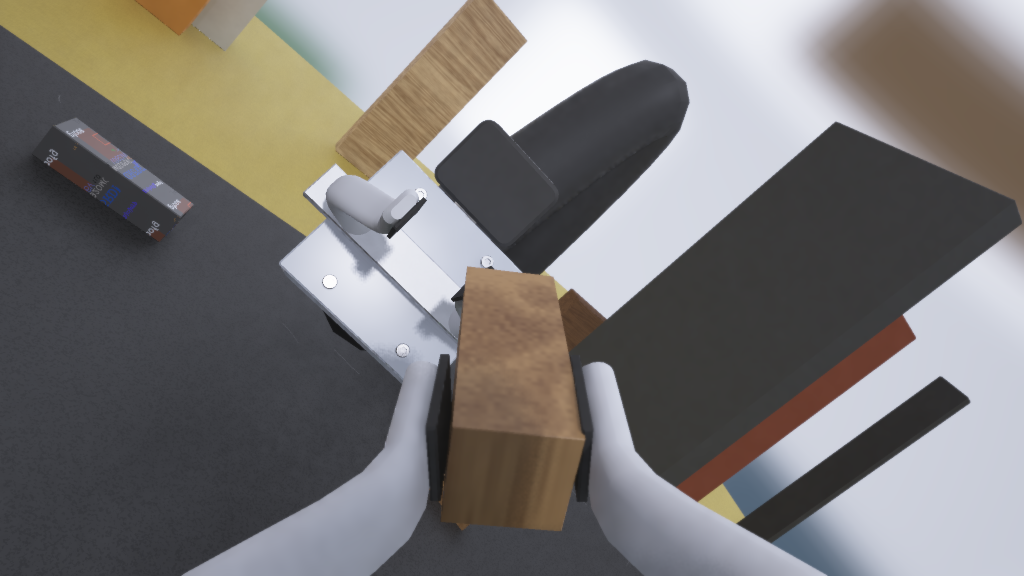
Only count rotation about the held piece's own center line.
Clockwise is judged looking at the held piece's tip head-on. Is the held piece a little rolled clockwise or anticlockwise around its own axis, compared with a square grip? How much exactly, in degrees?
7.8° anticlockwise

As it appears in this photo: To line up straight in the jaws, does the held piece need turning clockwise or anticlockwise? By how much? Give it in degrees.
7.8° anticlockwise

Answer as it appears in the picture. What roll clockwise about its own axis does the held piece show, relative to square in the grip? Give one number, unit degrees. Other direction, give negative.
7.8
